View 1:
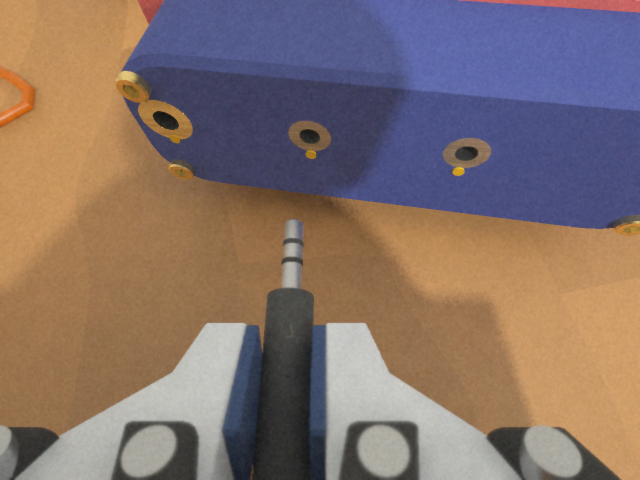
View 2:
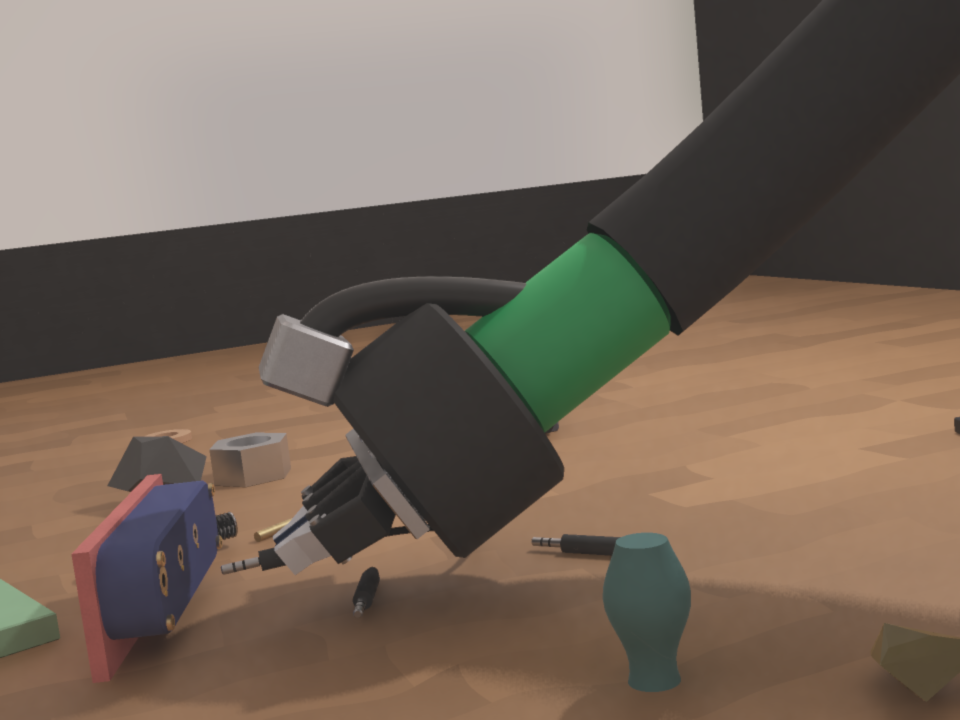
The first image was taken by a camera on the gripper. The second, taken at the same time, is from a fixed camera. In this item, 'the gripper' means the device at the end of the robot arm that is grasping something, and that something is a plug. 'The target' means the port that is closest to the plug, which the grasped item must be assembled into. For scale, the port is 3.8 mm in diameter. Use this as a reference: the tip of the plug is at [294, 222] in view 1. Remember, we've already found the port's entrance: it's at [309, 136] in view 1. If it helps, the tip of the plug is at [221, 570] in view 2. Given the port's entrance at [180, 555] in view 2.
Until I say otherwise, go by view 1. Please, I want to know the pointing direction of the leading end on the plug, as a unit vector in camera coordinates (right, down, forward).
[0.00, -0.85, 0.53]

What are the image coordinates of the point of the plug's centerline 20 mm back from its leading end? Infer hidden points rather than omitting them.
[288, 335]

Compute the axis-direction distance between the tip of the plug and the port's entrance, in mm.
13.8

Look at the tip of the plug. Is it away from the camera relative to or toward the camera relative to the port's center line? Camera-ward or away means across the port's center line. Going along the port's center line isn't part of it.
away

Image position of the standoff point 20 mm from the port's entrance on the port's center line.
[285, 236]

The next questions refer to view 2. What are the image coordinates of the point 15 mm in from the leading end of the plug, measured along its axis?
[263, 560]

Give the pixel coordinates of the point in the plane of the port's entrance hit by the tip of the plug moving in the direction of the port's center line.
[182, 574]

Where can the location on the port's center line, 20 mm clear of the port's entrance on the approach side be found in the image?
[236, 549]

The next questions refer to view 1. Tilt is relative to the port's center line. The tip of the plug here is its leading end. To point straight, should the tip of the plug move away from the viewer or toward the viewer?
toward

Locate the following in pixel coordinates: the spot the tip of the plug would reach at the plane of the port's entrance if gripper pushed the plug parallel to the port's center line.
[308, 161]

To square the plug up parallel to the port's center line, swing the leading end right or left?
right

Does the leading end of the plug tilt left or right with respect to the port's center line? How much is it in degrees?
9° left
